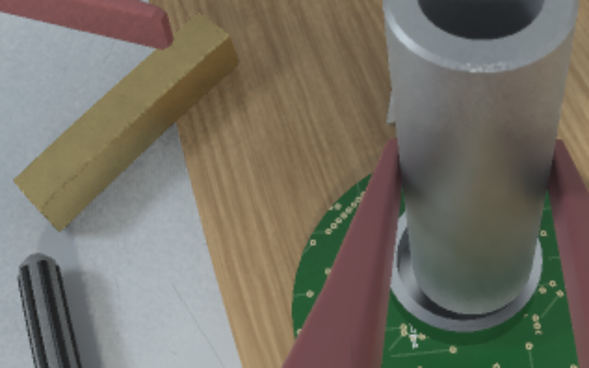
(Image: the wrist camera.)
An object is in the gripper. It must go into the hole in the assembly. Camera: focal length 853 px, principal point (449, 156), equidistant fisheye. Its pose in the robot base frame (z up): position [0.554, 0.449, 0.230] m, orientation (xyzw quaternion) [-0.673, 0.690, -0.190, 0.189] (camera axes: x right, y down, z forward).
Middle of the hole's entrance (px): (463, 257)
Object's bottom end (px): (472, 257)
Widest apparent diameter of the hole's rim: 134 px
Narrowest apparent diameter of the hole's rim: 121 px
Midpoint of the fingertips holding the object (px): (475, 161)
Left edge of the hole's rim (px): (396, 254)
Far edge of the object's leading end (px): (473, 204)
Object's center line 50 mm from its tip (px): (475, 161)
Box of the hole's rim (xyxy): [396, 198, 530, 320]
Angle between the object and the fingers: 59°
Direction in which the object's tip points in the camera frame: [0.01, 0.52, 0.85]
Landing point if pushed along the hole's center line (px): (471, 262)
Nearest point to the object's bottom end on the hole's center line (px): (463, 252)

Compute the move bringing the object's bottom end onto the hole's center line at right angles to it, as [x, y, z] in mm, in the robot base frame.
[1.7, 2.2, 0.0]

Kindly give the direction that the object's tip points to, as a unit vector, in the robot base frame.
[-0.01, 0.00, -1.00]

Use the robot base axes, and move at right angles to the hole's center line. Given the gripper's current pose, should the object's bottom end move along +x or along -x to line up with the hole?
+x

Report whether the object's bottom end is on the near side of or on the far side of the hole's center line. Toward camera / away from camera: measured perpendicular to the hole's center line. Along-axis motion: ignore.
Near side

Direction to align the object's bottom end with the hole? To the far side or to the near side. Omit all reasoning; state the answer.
Far side

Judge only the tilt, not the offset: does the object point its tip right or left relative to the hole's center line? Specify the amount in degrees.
0°

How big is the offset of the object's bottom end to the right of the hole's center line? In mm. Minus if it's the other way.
2

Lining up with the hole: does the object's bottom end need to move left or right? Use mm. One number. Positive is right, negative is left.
-2
